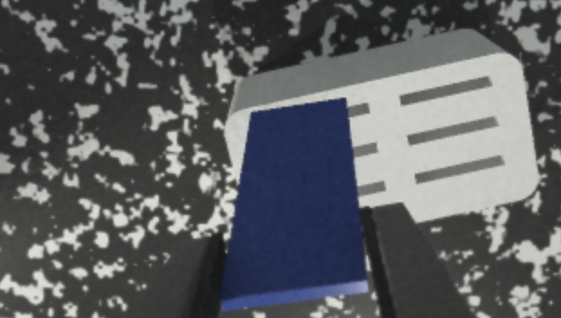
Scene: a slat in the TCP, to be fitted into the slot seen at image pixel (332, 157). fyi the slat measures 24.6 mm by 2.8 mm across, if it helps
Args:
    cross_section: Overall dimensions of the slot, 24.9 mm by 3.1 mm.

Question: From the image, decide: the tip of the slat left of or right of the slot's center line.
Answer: left
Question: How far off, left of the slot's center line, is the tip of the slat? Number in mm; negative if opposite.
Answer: +7.1
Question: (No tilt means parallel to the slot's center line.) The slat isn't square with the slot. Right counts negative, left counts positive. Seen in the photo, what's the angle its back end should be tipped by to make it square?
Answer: -3°
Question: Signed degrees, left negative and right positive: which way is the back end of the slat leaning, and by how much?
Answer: -3°
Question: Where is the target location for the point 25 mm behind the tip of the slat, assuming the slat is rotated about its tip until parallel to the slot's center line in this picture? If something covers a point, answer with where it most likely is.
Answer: [301, 148]
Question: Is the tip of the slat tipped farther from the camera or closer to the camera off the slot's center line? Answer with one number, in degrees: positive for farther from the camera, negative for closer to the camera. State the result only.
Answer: -11
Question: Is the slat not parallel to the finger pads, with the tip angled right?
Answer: yes
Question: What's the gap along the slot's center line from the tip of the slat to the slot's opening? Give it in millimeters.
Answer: 6.0 mm
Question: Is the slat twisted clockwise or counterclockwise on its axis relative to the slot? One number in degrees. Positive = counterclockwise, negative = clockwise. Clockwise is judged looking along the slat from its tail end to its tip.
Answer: -2
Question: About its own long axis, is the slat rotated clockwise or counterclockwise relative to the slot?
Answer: clockwise
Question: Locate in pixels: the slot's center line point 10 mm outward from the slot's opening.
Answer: [335, 173]
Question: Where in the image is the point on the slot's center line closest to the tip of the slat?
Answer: [334, 166]
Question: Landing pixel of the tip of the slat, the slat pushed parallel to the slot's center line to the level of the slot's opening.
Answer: [298, 101]
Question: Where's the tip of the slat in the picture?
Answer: [299, 108]
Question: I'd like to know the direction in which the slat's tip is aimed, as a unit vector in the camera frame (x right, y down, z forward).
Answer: [0.00, -0.40, 0.92]
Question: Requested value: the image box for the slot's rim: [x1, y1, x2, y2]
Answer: [286, 141, 378, 172]
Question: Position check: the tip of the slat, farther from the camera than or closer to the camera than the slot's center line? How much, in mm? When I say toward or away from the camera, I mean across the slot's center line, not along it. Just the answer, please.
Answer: 16.9 mm closer
